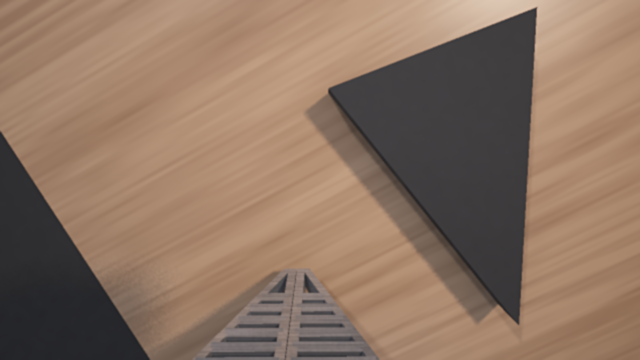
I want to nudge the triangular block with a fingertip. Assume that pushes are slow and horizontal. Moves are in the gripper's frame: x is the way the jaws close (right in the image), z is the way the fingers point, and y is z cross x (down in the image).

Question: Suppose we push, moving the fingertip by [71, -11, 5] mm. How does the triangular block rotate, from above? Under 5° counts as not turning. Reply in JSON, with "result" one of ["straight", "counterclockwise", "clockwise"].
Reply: {"result": "counterclockwise"}
